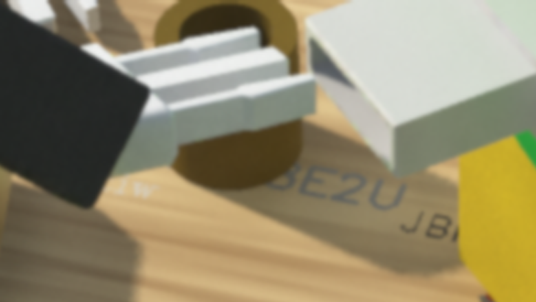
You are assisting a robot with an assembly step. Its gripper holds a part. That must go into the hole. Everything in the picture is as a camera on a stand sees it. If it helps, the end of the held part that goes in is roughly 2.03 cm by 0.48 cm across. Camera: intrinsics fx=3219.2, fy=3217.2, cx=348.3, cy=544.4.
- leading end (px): (284, 70)
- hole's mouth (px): (349, 98)
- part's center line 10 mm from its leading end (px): (211, 86)
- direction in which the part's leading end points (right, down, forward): [0.89, -0.25, 0.37]
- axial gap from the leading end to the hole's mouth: 9.1 mm
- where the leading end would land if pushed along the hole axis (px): (348, 46)
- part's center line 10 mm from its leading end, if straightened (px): (212, 96)
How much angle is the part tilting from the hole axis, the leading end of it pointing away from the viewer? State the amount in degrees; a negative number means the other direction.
+3
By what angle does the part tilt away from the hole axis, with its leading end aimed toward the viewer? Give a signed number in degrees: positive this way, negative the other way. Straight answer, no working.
-3
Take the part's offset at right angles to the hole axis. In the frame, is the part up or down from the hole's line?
It's up from the line in the frame.
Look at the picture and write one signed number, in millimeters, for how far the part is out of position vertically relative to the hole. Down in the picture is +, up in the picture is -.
-6.1 mm
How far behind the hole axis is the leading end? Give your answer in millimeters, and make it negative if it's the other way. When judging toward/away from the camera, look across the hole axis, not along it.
-6.0
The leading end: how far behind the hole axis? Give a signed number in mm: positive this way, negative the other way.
-6.0
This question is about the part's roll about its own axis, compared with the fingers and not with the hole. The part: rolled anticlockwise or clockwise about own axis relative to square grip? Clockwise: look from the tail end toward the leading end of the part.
clockwise
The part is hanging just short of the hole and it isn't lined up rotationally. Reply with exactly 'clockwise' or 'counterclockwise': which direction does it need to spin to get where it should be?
clockwise
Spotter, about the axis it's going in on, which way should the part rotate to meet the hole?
Clockwise
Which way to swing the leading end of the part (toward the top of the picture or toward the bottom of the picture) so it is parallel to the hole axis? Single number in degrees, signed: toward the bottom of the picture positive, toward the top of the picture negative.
-7
